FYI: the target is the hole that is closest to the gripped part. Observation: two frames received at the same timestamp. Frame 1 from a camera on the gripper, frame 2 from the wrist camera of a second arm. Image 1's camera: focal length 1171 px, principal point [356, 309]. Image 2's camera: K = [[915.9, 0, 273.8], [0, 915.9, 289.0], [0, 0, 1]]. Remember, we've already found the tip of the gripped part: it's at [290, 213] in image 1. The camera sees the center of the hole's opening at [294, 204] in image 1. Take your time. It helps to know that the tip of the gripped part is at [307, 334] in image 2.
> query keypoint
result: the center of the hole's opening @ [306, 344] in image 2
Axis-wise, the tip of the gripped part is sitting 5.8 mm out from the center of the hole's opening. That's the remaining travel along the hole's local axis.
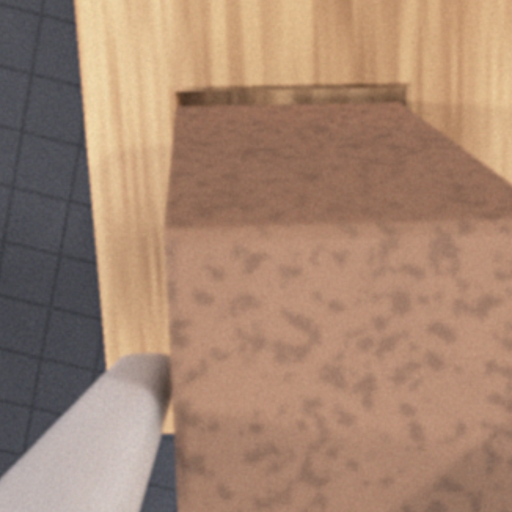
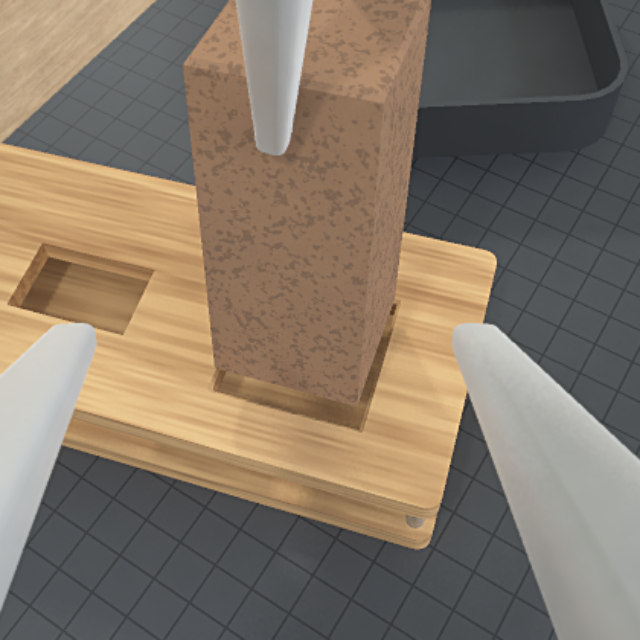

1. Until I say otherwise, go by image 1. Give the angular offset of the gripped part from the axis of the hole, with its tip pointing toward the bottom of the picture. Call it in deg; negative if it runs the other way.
1
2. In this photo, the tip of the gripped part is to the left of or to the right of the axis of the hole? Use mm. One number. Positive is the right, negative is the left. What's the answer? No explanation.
-0.3
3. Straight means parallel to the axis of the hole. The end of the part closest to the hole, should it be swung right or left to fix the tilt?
It should be swung right.
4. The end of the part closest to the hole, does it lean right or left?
It leans left.
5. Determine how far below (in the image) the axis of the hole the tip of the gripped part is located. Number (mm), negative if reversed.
0.4
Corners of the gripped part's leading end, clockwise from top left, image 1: [183, 112], [391, 108], [390, 307], [192, 315]
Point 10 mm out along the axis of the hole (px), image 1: [291, 216]
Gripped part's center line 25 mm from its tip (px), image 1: [303, 246]
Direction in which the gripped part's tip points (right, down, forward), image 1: [-0.13, -0.29, 0.95]
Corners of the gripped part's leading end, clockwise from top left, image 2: [266, 273], [389, 303], [353, 404], [220, 368]
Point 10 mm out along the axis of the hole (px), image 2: [306, 325]
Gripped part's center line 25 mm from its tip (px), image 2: [308, 273]
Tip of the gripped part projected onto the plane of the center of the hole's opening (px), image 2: [307, 345]
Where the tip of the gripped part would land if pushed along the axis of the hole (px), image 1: [292, 206]
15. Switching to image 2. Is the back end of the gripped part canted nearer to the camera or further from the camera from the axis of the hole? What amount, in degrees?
8° further
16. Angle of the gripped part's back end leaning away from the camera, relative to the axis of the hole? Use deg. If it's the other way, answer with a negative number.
8
